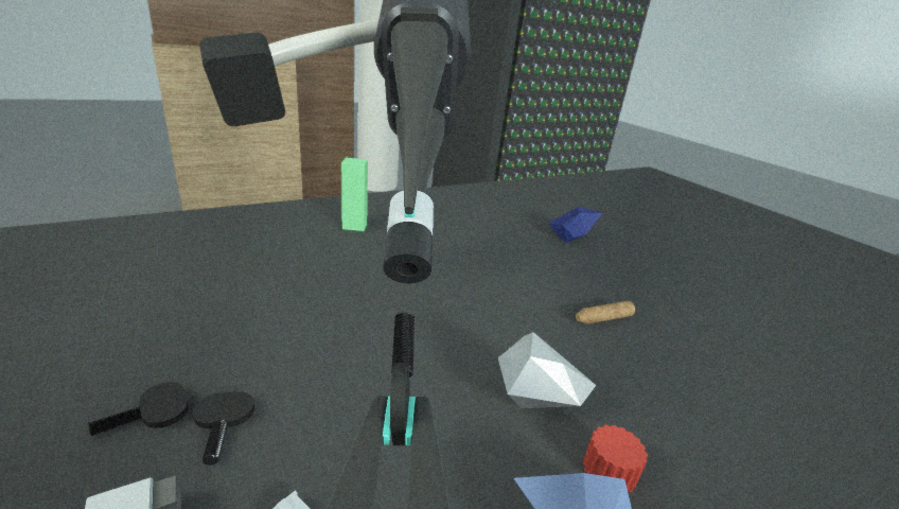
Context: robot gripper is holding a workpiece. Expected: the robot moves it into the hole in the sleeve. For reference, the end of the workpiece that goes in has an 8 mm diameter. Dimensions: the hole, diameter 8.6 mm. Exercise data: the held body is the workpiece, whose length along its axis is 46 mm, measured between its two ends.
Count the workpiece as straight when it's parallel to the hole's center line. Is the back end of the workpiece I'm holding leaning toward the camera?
Yes.
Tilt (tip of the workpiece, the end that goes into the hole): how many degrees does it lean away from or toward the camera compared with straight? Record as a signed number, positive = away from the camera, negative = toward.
2°
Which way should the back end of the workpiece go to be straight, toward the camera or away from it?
Away from the camera, by 2°.
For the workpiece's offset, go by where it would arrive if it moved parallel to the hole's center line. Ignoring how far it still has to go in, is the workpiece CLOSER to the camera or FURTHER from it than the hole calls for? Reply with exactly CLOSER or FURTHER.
FURTHER
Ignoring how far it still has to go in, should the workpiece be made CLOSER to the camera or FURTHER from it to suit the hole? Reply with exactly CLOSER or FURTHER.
CLOSER
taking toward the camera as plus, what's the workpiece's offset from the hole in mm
-4 mm
